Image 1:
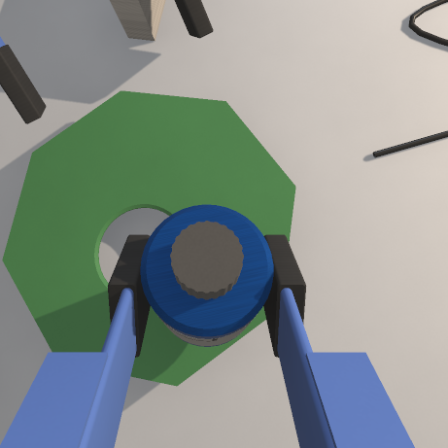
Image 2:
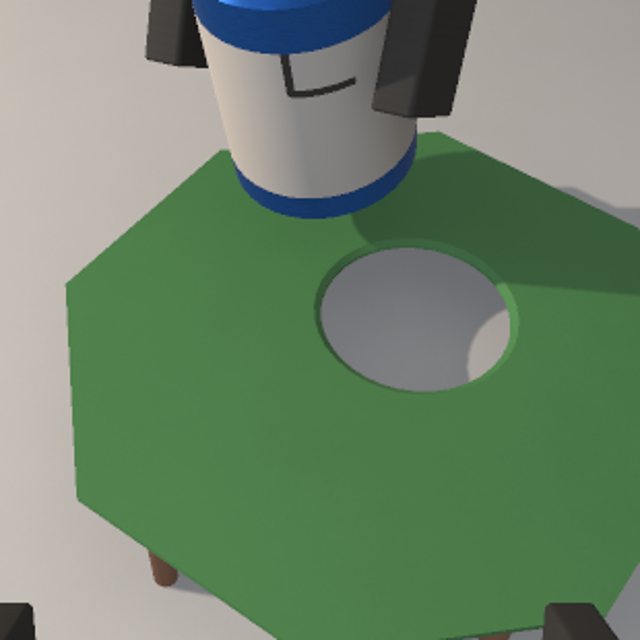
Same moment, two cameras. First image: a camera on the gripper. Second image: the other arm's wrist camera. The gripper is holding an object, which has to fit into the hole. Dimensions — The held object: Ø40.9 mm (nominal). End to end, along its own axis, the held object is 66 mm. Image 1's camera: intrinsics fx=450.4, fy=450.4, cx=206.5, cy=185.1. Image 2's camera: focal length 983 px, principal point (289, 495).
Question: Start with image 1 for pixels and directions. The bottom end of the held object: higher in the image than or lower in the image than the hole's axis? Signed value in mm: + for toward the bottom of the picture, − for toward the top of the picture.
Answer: 20.3

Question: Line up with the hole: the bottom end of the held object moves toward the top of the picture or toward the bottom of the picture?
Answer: up

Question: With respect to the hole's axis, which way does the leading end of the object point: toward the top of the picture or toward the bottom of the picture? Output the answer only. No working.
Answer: down

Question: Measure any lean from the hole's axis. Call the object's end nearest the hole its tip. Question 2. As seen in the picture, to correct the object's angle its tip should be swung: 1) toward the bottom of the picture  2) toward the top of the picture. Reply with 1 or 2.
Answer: 2

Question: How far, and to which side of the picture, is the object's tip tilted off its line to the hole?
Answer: 7° to the left

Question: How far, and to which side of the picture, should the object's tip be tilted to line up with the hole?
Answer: 7° to the right

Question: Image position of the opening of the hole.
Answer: (141, 251)

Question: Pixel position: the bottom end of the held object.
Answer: (206, 294)

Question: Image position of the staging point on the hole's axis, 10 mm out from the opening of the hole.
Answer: (135, 248)

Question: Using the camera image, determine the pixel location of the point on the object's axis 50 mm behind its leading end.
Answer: (206, 268)

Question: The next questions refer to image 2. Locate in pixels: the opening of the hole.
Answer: (416, 312)

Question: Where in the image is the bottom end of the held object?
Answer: (325, 155)

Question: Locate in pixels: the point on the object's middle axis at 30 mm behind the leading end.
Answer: (308, 40)

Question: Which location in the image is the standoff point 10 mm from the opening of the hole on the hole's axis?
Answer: (422, 280)

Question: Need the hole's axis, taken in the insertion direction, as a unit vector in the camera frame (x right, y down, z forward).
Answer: [-0.02, 0.51, 0.86]

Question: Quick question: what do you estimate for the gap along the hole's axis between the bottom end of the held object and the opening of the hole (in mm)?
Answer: 14.6 mm

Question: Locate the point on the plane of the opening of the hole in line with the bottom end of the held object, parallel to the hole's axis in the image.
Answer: (322, 205)

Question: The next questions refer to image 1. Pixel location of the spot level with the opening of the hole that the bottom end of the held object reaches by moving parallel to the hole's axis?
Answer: (211, 295)

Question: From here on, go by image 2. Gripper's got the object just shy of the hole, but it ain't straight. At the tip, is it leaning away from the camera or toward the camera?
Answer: Away

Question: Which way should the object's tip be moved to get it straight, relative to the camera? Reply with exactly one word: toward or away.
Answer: toward
